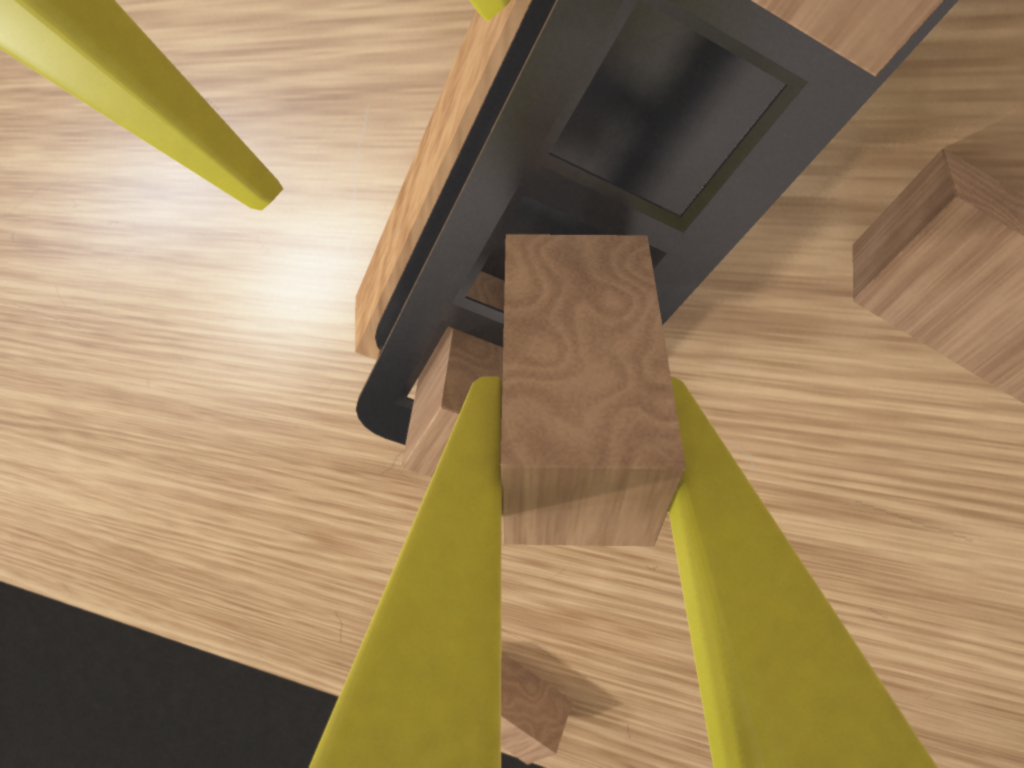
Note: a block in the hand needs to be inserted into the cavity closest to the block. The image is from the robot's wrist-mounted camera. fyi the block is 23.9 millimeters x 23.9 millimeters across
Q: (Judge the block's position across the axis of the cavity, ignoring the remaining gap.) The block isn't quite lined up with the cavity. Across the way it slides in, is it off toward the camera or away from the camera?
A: toward

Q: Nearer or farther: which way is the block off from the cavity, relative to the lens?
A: Nearer

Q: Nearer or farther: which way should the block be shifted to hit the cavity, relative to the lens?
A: Farther

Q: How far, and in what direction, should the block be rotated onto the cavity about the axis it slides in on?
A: 26 degrees clockwise

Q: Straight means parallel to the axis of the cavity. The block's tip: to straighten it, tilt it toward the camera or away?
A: Away, by 5°.

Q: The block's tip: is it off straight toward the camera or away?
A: Toward, by 5°.

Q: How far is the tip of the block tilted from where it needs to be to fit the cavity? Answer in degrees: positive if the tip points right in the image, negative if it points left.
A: -2°

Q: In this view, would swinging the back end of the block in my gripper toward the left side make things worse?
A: No

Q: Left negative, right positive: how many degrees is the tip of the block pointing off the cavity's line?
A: -2°

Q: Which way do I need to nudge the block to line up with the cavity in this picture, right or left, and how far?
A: Left, 3.2 mm

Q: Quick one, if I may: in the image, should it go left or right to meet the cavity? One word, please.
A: left

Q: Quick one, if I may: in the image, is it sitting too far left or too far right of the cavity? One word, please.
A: right
